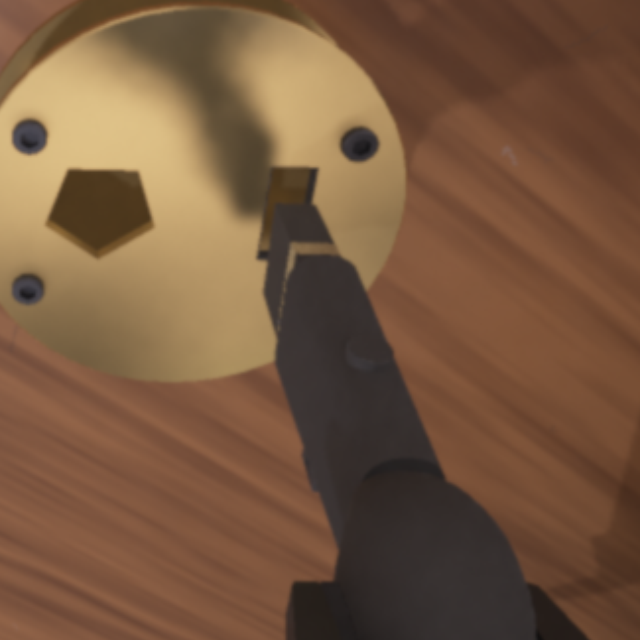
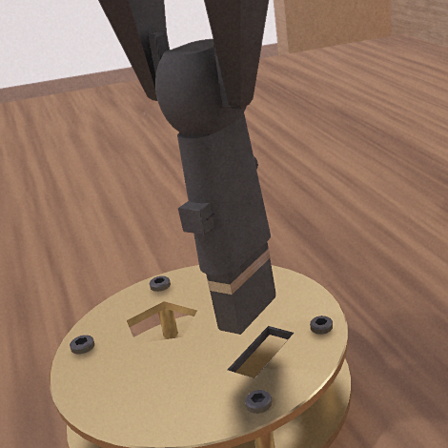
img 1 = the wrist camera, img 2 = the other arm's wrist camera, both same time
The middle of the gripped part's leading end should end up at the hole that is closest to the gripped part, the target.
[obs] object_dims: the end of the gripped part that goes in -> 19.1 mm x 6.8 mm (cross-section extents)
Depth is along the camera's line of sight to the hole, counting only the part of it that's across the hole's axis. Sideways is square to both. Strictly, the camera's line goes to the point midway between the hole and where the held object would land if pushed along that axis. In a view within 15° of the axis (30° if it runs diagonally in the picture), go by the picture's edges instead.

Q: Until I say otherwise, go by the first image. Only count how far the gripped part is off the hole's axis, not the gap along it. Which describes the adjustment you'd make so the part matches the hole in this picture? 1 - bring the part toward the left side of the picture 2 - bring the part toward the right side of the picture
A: 2

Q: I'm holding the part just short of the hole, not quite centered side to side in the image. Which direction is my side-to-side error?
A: Leftward.

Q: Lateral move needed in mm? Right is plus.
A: 2 mm

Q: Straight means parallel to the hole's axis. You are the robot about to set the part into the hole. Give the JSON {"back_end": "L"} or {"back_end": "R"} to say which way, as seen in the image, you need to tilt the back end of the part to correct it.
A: {"back_end": "R"}

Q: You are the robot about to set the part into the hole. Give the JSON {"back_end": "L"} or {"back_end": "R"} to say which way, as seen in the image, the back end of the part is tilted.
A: {"back_end": "L"}

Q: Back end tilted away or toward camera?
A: toward

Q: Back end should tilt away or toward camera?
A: away

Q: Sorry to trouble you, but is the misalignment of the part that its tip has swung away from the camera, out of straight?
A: Yes

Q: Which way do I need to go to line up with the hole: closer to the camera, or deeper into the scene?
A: Deeper into the scene.

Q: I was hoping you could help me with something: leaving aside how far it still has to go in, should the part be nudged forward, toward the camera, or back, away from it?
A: back
